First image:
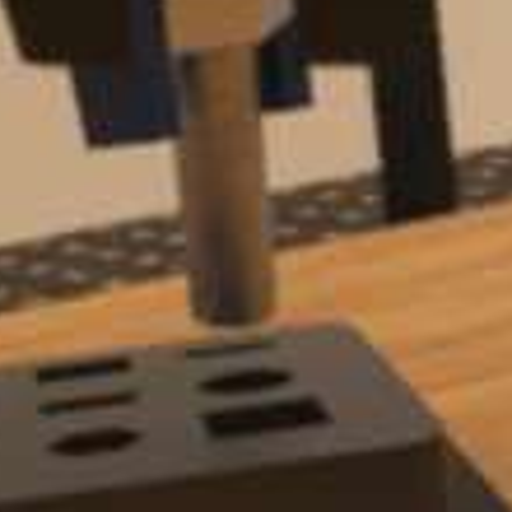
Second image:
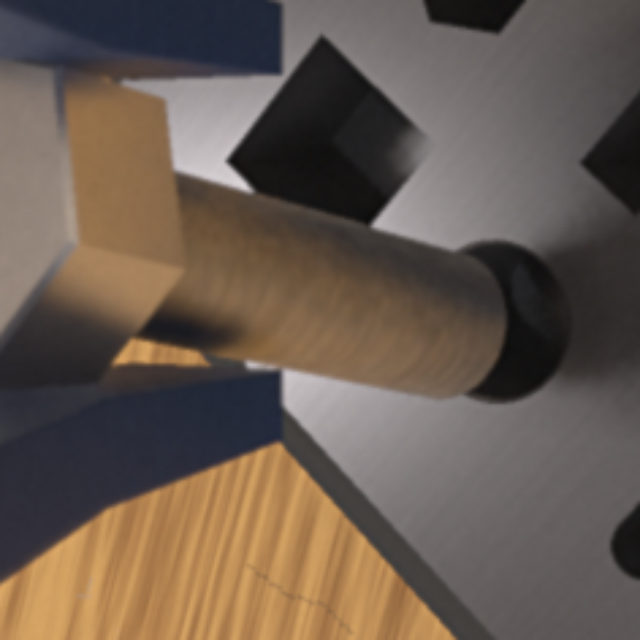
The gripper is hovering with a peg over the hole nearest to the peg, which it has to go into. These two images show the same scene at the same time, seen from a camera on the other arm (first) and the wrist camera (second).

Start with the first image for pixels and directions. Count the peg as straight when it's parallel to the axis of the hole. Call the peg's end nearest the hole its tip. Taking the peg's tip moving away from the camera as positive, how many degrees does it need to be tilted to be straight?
-16.0°
